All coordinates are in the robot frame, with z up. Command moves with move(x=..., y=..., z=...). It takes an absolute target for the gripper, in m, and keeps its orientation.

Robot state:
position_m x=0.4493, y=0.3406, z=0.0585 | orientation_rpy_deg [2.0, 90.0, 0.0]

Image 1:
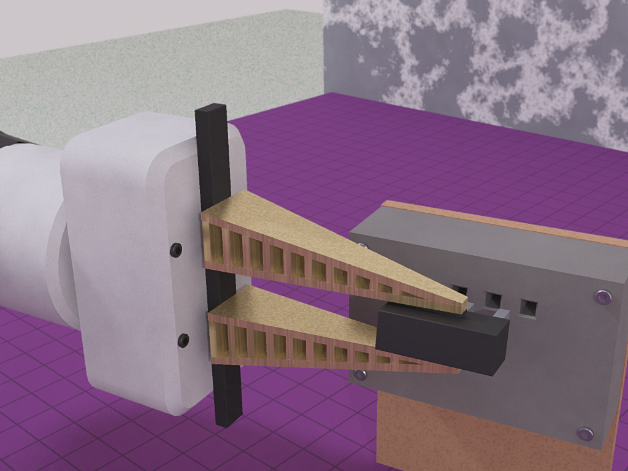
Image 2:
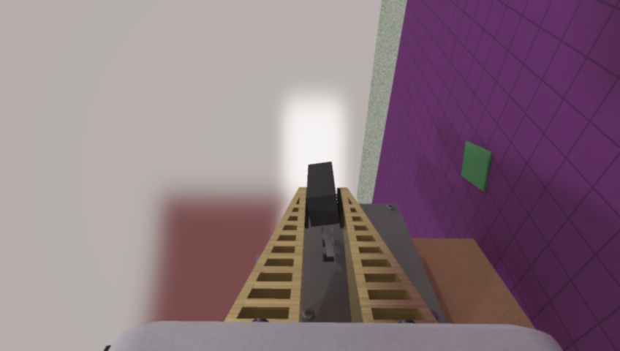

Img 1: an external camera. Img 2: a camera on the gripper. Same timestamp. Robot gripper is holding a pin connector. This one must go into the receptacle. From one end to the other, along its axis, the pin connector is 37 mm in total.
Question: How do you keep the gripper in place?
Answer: move(x=0.4493, y=0.3406, z=0.0585)
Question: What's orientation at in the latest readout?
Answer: [2.0, 90.0, 0.0]
